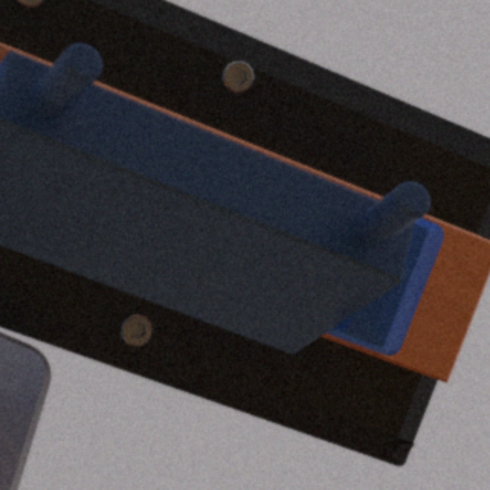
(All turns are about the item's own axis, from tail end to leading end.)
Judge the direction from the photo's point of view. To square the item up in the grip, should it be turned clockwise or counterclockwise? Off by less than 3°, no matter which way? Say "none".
none
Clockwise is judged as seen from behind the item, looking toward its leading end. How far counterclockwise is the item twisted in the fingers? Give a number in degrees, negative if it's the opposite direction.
0
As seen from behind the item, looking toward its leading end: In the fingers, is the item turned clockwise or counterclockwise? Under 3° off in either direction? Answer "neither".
neither
